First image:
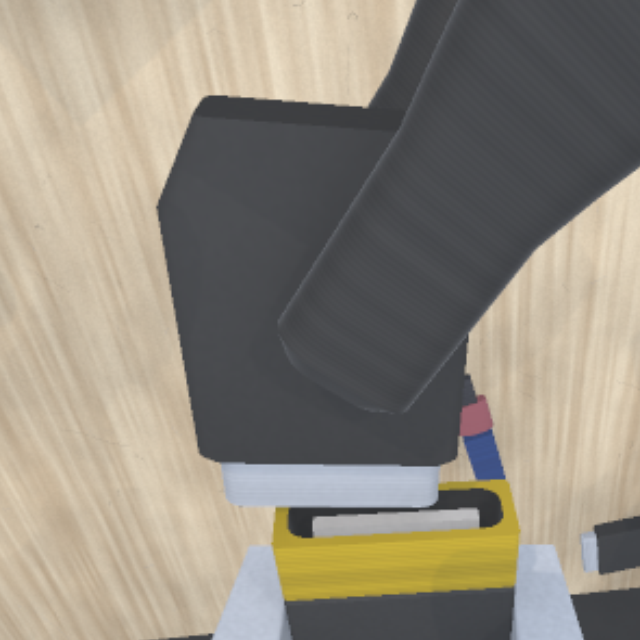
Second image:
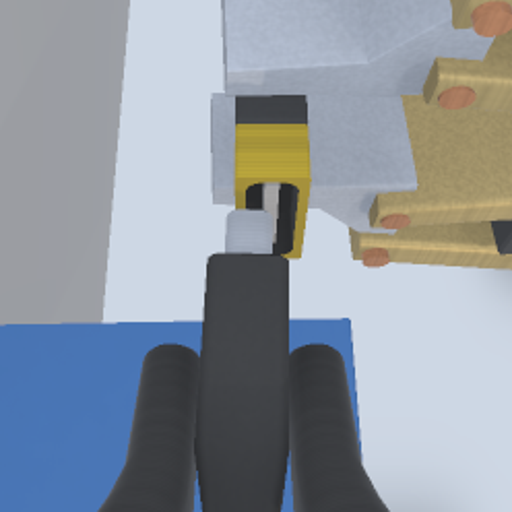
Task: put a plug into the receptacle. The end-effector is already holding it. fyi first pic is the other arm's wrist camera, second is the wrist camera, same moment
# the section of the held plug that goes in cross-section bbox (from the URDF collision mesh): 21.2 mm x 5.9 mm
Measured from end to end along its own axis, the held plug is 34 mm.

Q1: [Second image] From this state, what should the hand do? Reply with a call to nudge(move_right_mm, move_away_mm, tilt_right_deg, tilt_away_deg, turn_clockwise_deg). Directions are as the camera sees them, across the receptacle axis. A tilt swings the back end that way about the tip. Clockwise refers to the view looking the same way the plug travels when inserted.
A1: nudge(2.8, -6.2, 2, 4, 0)
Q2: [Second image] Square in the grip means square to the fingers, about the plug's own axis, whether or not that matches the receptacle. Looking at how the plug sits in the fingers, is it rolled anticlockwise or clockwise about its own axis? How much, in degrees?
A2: 0.1° clockwise
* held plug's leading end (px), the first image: [334, 491]
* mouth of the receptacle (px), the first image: [396, 512]
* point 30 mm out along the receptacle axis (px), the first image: [376, 198]
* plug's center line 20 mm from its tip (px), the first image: [327, 299]
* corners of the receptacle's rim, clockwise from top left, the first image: [289, 497], [497, 487], [506, 526], [285, 539]
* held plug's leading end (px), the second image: [249, 248]
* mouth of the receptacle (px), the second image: [270, 221]
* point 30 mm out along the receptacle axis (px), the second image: [276, 486]
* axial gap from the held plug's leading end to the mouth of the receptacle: 1.0 mm
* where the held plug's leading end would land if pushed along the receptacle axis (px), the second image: [249, 241]
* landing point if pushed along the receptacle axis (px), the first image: [335, 498]
